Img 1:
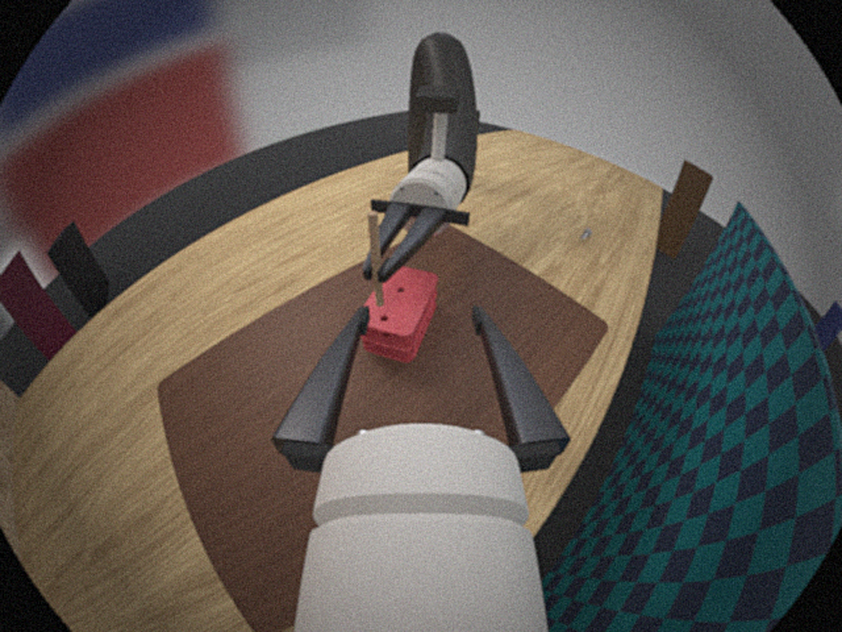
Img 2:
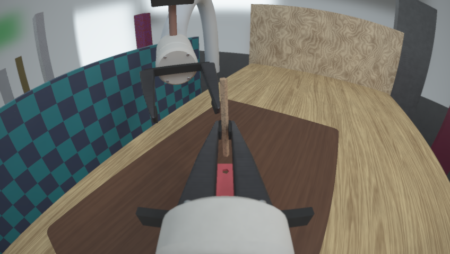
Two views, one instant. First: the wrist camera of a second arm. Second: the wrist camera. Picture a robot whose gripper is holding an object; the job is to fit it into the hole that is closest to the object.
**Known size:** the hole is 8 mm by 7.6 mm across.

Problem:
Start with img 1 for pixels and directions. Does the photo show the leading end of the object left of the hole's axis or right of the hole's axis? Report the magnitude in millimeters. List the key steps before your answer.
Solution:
Tip at (379, 304), hole at (384, 318)
Gap along the axis ≈ 20.6 mm
Pushed straight in, it lands at (382, 321)
Its miss has a component of 2.4 px left
Scale that way ≈ 1.15 px/mm
Offset = 2.4 / 1.15 = 2.1 mm
Answer: 2.1 mm left
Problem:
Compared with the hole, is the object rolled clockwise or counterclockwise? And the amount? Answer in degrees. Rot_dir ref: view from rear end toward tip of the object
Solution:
Can't tell exactly from this view: probably between 26 deg clockwise and 24 deg counterclockwise. I'd look again from closer, or from another side.
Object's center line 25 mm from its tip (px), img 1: (377, 281)
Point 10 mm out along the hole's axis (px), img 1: (383, 310)
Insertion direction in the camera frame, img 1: [0.00, 0.67, 0.74]
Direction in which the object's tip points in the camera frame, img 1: [-0.03, 0.66, 0.75]
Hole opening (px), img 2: (225, 171)
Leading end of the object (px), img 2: (225, 155)
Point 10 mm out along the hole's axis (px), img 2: (225, 164)
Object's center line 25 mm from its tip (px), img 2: (225, 135)
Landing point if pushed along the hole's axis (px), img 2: (225, 168)
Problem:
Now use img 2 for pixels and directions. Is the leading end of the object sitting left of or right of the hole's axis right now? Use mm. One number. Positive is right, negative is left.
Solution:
0.2
